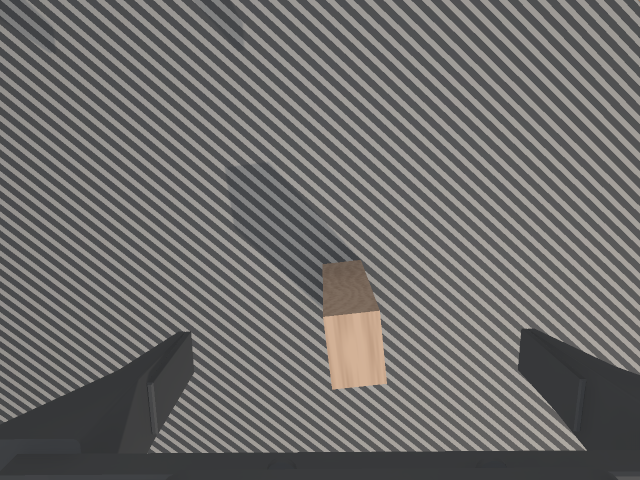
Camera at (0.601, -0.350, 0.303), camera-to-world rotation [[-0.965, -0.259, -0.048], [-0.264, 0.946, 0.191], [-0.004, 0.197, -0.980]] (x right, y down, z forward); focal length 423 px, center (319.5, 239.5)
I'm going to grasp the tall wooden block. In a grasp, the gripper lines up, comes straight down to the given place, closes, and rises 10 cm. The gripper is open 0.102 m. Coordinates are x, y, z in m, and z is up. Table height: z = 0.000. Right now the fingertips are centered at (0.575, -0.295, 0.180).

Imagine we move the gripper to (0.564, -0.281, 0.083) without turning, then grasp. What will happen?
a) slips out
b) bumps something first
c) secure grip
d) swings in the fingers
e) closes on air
c

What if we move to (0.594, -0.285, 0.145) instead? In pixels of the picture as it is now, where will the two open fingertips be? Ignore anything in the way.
(167, 321) and (424, 319)

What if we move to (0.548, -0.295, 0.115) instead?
(290, 302) and (509, 300)
